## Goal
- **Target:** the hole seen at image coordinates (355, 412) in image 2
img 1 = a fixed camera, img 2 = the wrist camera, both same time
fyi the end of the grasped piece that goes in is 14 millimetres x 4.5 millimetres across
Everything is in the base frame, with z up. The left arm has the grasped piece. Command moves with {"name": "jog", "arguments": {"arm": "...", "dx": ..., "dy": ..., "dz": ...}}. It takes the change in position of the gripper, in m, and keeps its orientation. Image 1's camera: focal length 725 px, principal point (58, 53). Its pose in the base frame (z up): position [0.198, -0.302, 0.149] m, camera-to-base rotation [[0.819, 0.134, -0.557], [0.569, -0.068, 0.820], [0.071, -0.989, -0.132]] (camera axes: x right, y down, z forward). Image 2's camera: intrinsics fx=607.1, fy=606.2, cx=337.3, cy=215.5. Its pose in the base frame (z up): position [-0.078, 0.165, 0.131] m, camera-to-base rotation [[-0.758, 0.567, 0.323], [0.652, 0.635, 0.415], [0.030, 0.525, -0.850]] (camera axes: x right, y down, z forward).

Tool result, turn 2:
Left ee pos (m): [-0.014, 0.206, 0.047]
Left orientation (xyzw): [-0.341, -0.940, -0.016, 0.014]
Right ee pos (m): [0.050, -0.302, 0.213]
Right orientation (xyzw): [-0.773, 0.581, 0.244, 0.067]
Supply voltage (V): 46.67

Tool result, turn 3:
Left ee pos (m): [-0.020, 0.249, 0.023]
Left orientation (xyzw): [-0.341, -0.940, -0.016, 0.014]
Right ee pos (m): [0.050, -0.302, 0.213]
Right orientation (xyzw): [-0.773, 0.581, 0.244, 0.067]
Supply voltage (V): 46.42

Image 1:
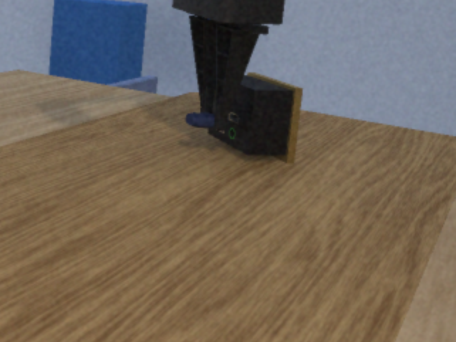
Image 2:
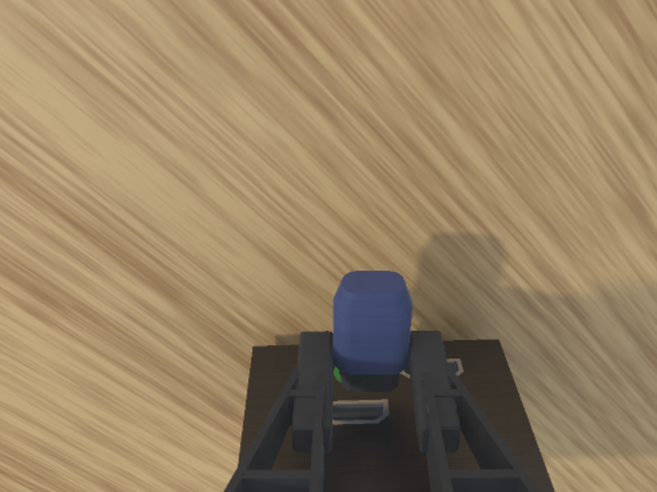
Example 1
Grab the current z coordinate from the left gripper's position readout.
0.023 m
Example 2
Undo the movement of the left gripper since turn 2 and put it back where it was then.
{"name": "jog", "arguments": {"arm": "left", "dx": 0.006, "dy": -0.043, "dz": 0.024}}
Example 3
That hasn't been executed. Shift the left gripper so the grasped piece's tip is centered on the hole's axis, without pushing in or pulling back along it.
{"name": "jog", "arguments": {"arm": "left", "dx": 0.003, "dy": -0.002, "dz": 0.004}}
